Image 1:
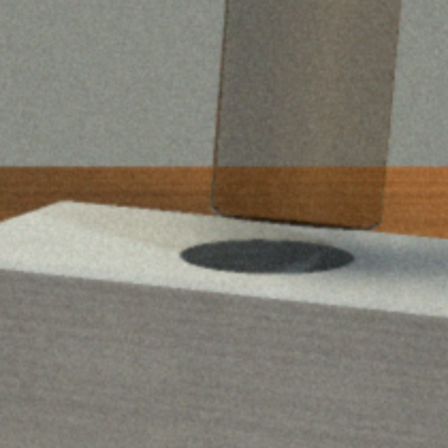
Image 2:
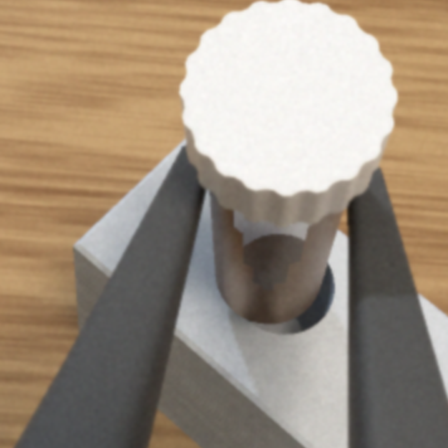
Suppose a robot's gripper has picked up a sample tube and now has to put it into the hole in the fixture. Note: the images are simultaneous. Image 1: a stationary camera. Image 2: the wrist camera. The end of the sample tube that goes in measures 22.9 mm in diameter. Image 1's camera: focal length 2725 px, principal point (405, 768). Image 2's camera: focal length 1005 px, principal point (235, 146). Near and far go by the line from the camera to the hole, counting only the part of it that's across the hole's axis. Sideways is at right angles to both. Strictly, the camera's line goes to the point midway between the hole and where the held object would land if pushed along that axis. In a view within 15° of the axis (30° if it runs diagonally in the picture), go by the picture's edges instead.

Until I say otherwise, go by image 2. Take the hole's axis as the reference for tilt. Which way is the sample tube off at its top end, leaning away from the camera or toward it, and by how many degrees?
Toward the camera, 9°
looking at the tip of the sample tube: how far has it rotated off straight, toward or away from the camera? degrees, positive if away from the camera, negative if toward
+9°
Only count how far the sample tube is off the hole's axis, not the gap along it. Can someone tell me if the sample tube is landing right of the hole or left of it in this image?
It's landing left of it.
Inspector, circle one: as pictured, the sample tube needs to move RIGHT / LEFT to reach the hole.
Right
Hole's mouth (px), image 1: (267, 256)
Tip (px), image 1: (294, 222)
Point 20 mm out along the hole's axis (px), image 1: (268, 103)
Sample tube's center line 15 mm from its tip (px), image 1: (304, 107)
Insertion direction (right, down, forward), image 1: [-0.03, 0.93, 0.37]
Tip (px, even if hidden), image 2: (268, 272)
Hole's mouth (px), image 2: (282, 282)
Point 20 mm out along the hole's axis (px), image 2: (297, 246)
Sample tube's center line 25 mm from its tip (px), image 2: (272, 237)
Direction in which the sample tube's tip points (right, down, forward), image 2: [0.00, 0.38, 0.92]
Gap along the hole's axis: 4.4 mm
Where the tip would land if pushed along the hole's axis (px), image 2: (265, 280)
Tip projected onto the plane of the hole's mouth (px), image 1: (294, 256)
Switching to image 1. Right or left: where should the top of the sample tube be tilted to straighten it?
left
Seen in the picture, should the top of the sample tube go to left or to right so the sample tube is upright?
left
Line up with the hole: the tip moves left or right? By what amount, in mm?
3.6 mm left
